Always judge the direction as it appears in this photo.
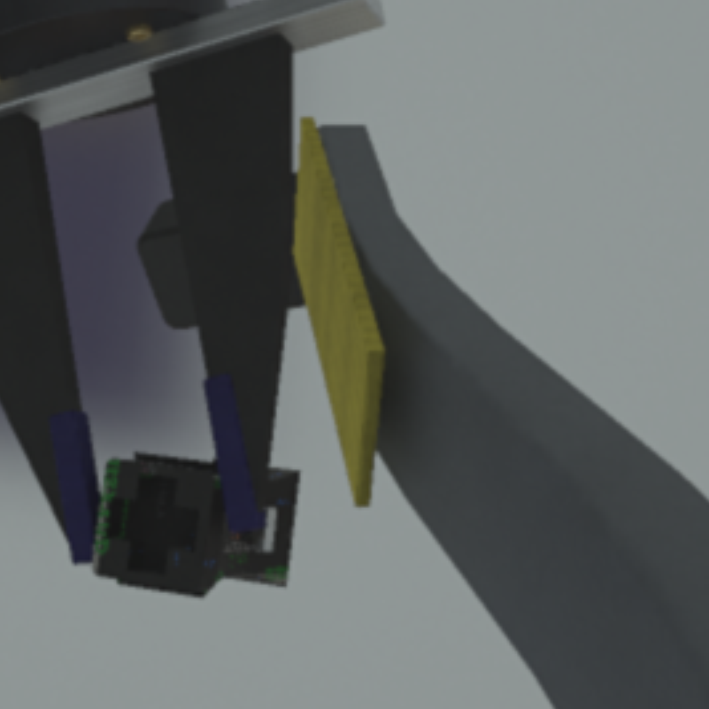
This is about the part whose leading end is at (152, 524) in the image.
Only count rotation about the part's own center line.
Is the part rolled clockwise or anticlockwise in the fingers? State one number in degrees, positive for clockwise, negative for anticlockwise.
19

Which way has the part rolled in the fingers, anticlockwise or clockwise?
Clockwise
